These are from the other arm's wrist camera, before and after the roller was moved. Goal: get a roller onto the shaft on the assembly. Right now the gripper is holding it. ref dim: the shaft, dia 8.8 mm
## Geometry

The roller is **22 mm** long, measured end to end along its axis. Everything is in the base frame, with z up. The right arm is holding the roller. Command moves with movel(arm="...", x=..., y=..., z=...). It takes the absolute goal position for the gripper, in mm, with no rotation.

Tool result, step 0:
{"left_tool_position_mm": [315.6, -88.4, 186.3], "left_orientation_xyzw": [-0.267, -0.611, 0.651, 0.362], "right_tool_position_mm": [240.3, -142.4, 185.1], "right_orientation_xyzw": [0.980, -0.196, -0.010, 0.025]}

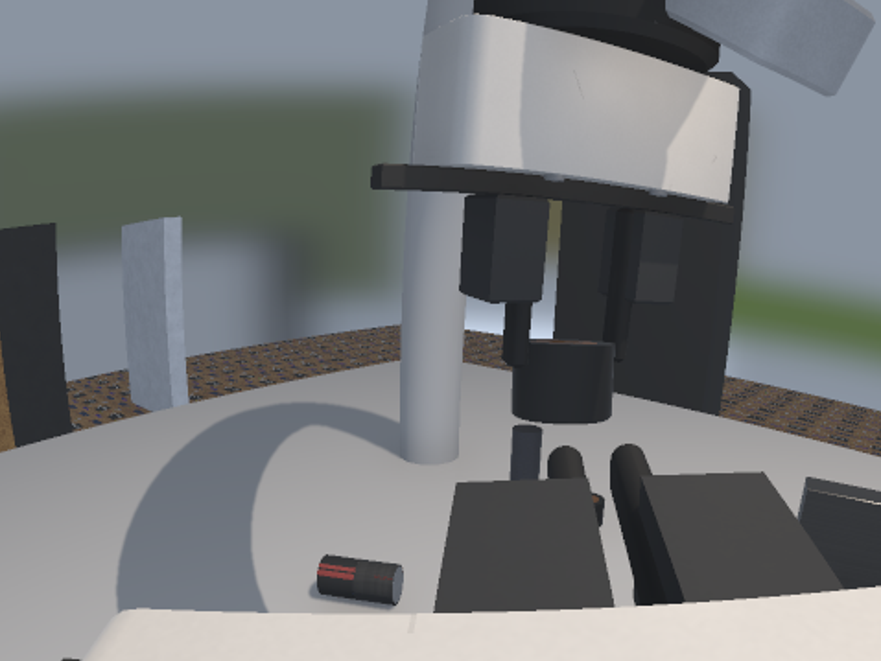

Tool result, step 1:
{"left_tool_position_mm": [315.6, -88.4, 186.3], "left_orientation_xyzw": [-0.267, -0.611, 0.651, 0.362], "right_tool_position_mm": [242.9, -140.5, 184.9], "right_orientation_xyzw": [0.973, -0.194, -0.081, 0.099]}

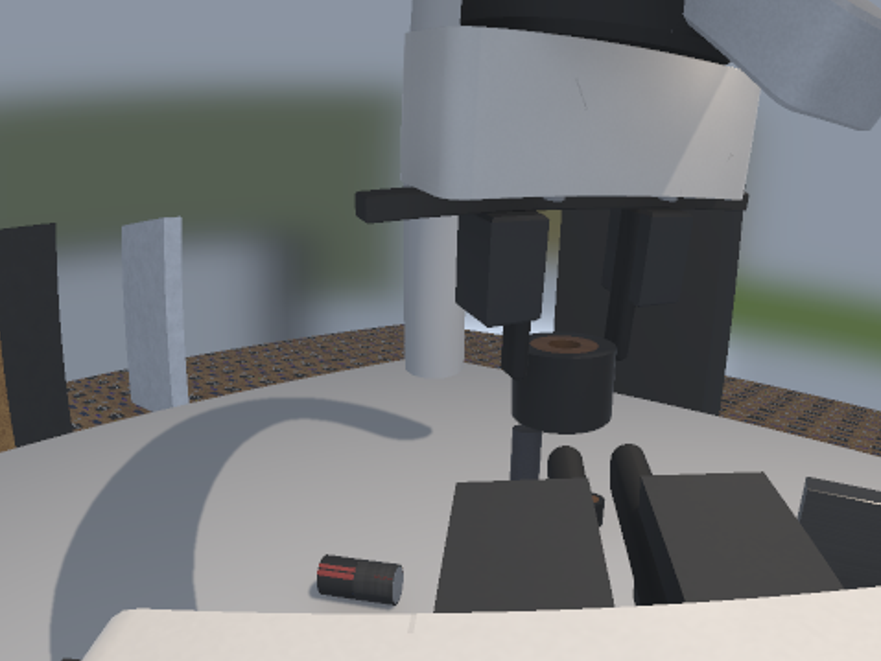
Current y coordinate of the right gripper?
-140.5
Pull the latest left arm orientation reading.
[-0.267, -0.611, 0.651, 0.362]
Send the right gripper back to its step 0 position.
movel(arm="right", x=240.3, y=-142.4, z=185.1)
